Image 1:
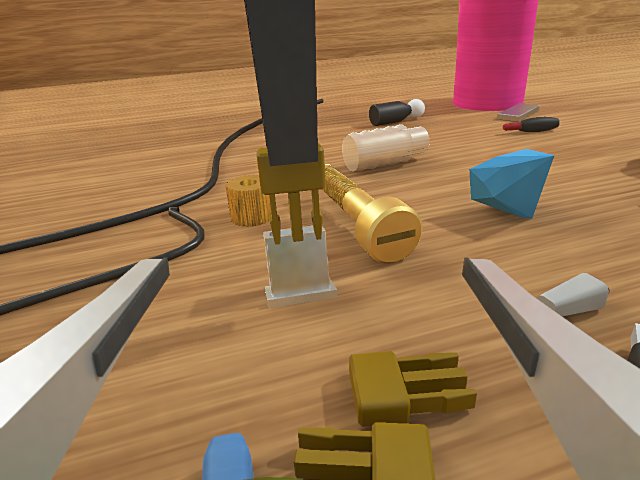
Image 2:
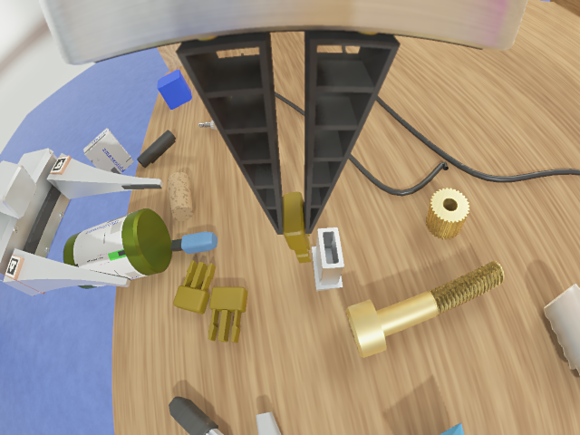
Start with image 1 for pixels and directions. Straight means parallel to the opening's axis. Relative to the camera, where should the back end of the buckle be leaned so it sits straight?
Away from the camera
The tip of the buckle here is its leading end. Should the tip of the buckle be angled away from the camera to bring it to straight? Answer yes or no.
no
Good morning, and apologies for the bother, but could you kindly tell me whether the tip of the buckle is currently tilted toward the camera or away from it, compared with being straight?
Away
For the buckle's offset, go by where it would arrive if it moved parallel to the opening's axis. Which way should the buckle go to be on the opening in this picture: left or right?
left
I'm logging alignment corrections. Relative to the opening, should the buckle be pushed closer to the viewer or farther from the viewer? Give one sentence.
It should be pushed farther from the viewer.
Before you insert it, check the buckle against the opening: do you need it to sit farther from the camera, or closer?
Farther
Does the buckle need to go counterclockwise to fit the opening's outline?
Yes
